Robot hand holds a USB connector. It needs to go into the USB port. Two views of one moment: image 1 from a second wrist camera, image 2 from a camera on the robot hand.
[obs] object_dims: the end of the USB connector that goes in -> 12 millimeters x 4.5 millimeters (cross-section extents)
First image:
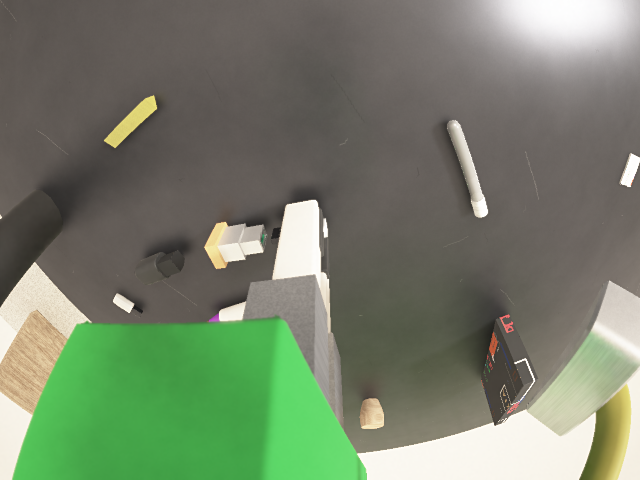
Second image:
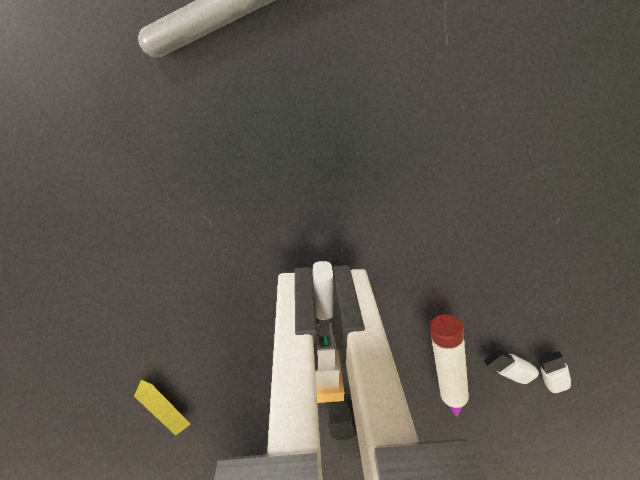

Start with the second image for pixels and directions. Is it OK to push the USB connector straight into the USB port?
Yes. It's lined up and straight, so guide it straight in.
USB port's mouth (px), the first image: (263, 237)
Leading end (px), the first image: (272, 236)
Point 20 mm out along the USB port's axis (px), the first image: (293, 233)
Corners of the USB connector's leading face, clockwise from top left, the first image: (273, 228), (275, 233), (272, 245), (270, 239)
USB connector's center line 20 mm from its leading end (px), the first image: (303, 231)
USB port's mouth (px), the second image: (323, 336)
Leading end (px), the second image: (323, 326)
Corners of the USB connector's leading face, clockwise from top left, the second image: (318, 318), (327, 317), (329, 336), (319, 337)
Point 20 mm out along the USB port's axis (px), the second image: (323, 306)
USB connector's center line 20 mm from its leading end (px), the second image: (323, 295)
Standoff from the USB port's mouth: 6 mm
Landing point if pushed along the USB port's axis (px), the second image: (323, 335)
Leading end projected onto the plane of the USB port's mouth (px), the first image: (263, 237)
